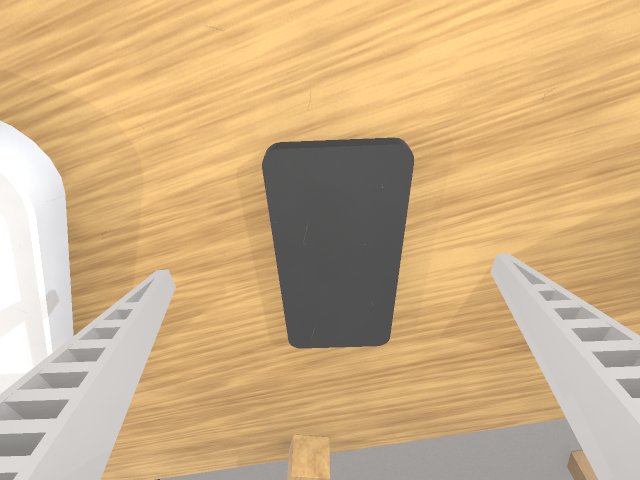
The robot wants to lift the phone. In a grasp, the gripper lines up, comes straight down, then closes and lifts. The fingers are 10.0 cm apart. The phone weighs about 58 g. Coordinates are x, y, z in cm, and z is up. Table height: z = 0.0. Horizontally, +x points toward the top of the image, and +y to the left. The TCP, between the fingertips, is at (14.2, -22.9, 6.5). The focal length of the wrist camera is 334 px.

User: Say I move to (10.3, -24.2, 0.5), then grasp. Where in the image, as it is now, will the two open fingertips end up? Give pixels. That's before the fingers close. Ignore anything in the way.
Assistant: (255, 254) and (446, 245)

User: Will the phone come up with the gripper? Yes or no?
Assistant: Yes

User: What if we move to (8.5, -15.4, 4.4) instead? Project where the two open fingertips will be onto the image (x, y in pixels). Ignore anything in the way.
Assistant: (59, 337) and (272, 328)
